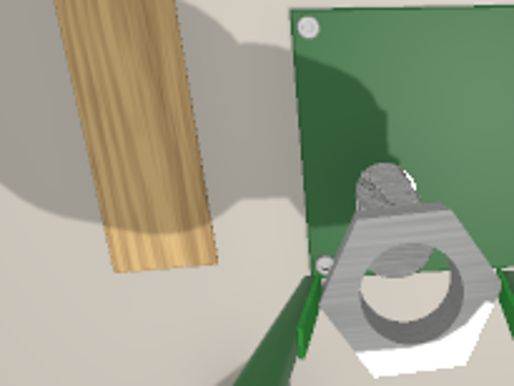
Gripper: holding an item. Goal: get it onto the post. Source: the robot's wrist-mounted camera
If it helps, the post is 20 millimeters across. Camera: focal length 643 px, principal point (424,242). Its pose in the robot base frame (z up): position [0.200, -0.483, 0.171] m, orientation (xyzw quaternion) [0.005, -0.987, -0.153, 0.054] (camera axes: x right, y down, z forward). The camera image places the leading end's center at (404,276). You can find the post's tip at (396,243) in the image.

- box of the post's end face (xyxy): [360, 208, 431, 277]
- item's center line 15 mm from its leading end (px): (411,292)
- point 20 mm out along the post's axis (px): (401,270)
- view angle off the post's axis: 18°
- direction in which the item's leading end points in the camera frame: [-0.12, -0.15, 0.98]
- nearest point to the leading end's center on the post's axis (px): (401,268)
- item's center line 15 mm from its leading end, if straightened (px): (410,303)
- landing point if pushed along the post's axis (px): (399,250)
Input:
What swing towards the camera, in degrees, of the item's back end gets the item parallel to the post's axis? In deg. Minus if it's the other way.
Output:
-9
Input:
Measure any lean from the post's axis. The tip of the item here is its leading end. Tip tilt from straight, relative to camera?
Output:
9° away from the camera.
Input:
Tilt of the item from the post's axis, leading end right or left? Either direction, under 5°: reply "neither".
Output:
neither
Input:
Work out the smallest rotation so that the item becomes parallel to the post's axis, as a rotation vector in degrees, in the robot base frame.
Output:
[-9, 0, 0]
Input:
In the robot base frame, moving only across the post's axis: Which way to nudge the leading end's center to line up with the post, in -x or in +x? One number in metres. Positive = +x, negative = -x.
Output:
0.001
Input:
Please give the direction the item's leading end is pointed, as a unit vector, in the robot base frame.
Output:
[0.01, 0.15, -0.99]
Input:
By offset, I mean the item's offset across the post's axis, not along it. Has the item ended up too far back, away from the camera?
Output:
Yes
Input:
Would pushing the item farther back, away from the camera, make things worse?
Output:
Yes
